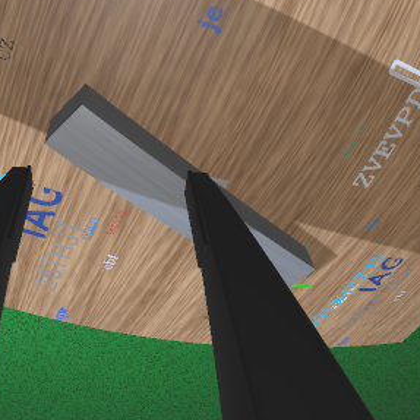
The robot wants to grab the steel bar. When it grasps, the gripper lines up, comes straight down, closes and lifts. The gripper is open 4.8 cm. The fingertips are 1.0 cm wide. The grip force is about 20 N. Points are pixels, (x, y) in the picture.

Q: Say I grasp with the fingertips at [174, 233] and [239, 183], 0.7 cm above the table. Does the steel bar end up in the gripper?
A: Yes.
